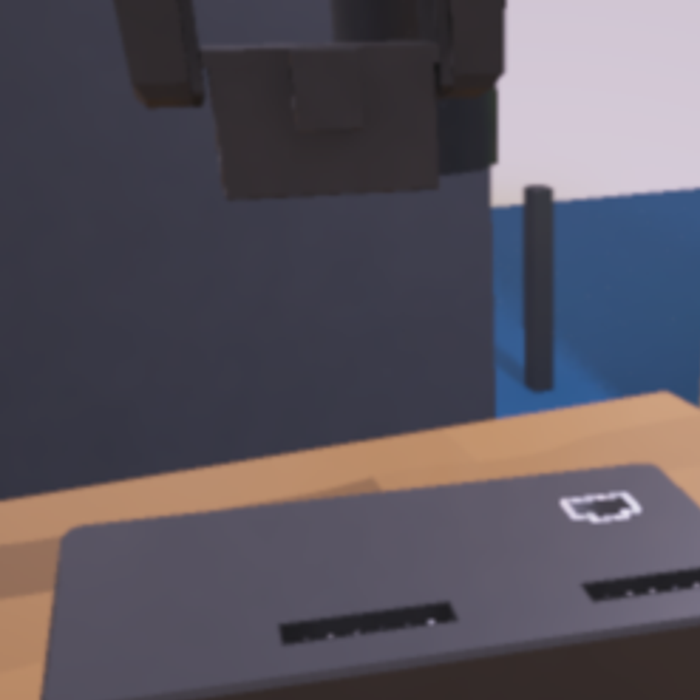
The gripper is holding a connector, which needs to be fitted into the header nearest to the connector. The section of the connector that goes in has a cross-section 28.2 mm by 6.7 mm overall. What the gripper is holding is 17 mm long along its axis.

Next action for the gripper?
It's lined up and straight, so slide it straight in.
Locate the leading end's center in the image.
(331, 191)
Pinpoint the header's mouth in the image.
(368, 622)
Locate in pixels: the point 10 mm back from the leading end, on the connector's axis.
(324, 109)
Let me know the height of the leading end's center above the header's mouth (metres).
0.0663
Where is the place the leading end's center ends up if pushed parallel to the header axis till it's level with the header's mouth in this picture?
(368, 622)
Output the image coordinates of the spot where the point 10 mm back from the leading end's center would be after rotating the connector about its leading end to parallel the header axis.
(324, 109)
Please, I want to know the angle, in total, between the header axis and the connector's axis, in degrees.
0
